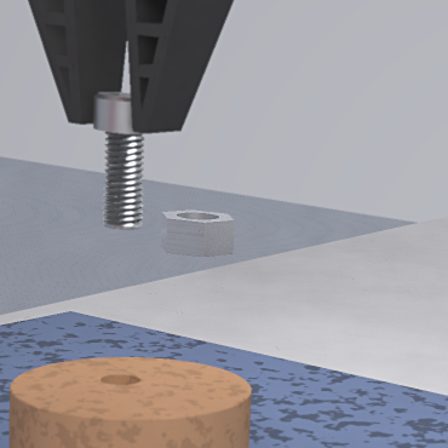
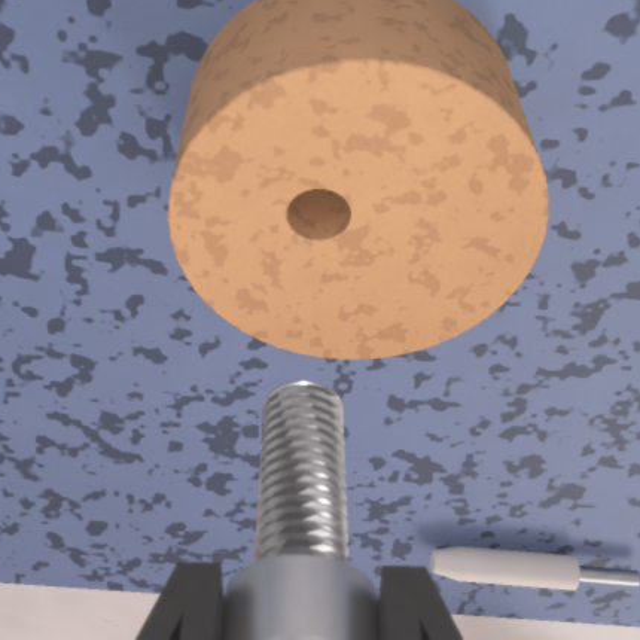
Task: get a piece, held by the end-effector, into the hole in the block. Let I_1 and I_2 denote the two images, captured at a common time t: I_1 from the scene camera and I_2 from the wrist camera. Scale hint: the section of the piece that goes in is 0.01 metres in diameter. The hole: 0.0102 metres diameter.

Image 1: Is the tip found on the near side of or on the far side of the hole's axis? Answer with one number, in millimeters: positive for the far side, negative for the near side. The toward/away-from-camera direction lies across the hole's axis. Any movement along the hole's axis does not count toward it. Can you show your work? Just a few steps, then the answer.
Image 1: tip at [122, 226], hole at [120, 379]
Image 2: tip at [303, 405], hole at [318, 215]
Let g be the gap along the axis, d the offset away from image 1's camera, and s the offset to the right in image 1
s ≈ -0.5 mm
In image 1 it looks 40.0 mm out along the axis: 0.96 g + 0.27 d = 40.0
In image 2 it looks 23.2 mm out along the axis: 0.61 g - 0.64 d - 0.46 s = 23.2
Solving: g = 40.8 mm, d = 3.0 mm
=> 3.0
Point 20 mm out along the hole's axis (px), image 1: [122, 306]
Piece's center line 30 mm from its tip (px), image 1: [125, 111]
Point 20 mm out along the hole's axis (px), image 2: [319, 301]
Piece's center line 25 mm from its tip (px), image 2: [301, 597]
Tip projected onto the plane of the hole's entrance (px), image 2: [305, 204]
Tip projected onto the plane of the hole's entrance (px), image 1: [118, 376]
